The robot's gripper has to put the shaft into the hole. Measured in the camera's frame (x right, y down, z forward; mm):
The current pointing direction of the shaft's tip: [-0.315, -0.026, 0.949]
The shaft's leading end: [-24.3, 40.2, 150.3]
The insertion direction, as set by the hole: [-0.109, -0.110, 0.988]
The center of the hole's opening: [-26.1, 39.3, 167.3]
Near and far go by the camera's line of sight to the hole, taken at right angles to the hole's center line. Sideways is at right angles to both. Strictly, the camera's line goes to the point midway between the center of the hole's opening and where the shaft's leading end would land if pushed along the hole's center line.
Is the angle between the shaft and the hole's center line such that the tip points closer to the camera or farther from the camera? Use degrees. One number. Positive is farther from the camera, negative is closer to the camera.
6
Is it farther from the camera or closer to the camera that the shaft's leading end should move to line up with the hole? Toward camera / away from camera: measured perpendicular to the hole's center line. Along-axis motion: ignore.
farther
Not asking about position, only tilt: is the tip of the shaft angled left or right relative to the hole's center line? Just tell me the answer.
left
